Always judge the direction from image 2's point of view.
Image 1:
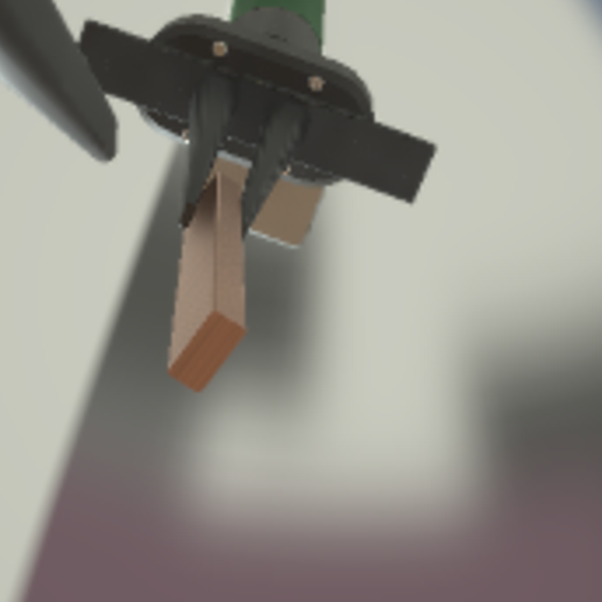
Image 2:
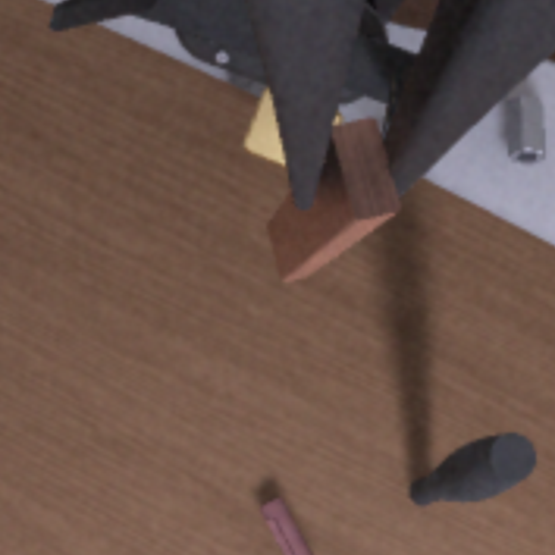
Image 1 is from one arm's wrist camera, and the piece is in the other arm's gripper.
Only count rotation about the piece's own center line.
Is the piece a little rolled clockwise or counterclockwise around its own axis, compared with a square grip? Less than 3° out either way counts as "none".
counterclockwise
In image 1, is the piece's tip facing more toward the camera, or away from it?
toward
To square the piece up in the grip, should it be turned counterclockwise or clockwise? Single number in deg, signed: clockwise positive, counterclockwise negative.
16
